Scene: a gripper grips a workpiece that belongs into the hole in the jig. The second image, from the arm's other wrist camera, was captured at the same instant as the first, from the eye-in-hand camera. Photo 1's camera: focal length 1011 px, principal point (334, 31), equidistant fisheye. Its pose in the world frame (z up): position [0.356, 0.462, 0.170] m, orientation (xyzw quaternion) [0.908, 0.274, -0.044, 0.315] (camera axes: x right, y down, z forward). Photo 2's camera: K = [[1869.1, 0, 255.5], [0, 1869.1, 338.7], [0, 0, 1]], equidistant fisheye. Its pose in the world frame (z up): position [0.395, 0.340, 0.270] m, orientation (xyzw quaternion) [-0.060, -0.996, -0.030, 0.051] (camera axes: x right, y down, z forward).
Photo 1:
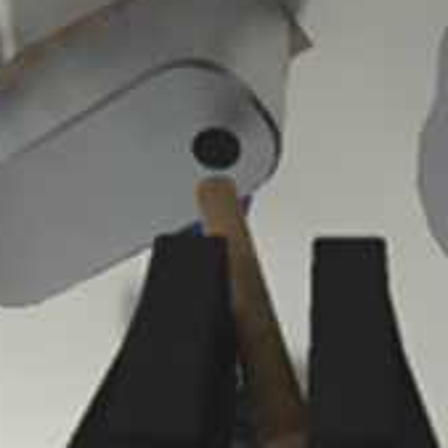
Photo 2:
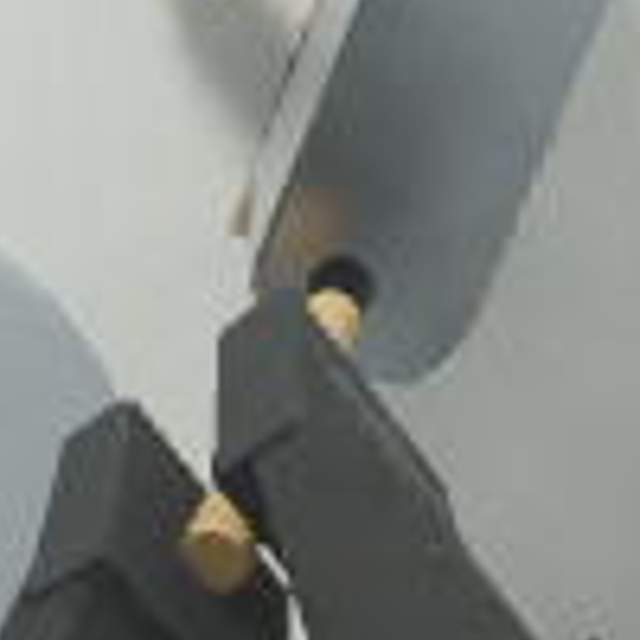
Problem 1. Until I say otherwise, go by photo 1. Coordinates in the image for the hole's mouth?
(216, 148)
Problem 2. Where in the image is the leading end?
(216, 192)
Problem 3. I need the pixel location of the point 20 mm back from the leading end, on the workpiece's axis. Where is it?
(240, 280)
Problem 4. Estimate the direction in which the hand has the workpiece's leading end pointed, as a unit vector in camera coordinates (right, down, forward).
[-0.26, -0.45, 0.86]
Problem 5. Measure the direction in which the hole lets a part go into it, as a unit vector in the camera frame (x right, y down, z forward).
[0.00, -0.42, 0.91]
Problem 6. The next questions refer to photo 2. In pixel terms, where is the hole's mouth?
(340, 290)
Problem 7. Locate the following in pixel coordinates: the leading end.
(331, 318)
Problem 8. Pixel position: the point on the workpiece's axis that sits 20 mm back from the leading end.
(290, 402)
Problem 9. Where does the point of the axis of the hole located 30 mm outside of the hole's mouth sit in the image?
(352, 384)
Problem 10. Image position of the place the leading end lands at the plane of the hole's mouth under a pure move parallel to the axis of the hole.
(328, 287)
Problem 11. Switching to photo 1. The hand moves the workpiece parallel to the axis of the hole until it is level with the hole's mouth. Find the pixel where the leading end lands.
(222, 154)
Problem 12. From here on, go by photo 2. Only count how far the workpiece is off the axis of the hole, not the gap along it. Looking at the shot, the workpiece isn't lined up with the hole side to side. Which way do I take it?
Right
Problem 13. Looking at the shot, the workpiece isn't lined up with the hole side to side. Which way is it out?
Left
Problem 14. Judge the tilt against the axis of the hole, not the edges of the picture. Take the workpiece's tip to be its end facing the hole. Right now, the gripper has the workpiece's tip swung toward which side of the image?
Right
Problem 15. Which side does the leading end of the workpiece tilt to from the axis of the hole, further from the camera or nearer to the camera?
Nearer
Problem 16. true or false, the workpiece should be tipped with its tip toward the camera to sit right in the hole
false
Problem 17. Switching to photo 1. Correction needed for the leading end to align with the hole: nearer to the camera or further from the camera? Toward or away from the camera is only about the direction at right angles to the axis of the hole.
Nearer
